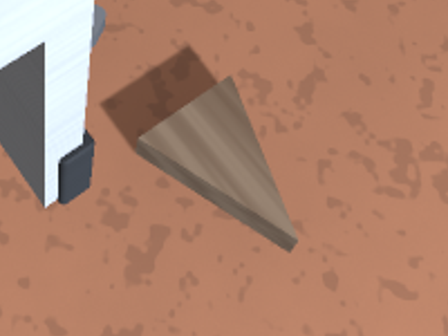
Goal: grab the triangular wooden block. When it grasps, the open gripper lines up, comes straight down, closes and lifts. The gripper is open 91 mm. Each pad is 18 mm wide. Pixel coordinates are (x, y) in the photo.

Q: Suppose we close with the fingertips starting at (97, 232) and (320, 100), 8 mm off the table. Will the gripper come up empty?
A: No.
